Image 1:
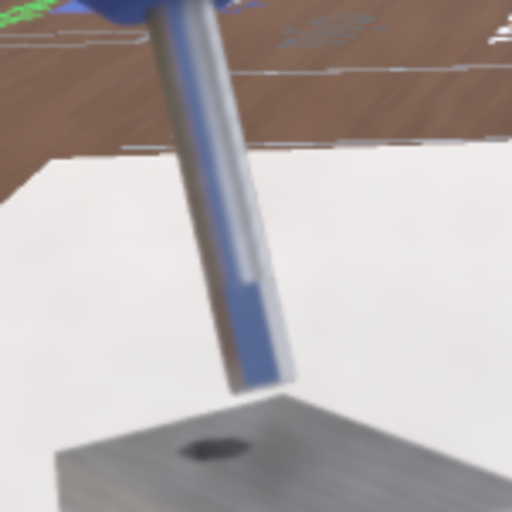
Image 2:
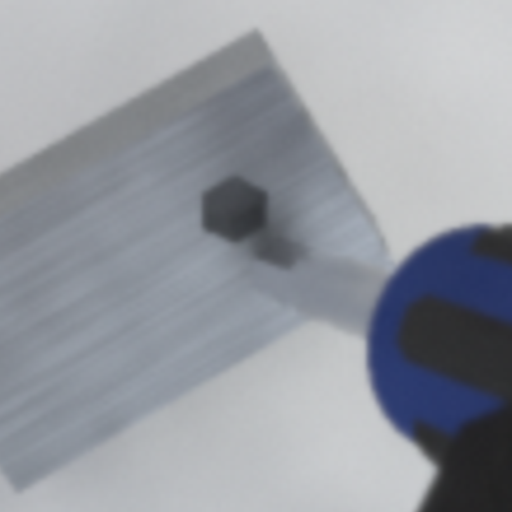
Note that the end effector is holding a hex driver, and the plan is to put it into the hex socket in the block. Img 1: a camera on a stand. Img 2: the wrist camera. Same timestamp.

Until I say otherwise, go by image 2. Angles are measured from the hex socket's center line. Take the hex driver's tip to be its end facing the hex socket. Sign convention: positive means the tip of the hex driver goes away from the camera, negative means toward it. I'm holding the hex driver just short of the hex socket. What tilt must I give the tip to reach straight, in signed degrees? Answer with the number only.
-4.9
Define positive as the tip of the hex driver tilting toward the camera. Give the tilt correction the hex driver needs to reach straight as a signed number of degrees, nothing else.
4.9
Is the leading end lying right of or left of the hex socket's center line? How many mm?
2.8 mm right
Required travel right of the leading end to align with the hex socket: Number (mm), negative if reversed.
-2.8
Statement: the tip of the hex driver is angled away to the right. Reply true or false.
false
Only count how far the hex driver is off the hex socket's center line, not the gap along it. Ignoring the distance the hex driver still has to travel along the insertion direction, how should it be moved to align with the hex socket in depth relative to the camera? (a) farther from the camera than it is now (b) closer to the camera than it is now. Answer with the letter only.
b
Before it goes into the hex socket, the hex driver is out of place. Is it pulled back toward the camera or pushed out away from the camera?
Pushed out
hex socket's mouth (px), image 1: (214, 449)
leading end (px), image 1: (264, 389)
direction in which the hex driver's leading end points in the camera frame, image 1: [0.23, 0.96, -0.12]
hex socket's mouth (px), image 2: (234, 209)
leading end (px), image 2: (278, 269)
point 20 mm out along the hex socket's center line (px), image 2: (247, 273)
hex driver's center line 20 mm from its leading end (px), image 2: (364, 300)
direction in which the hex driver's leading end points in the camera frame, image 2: [-0.55, -0.05, 0.83]
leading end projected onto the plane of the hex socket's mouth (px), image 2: (274, 256)
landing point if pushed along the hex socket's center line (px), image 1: (267, 431)
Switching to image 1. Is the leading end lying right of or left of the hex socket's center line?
right
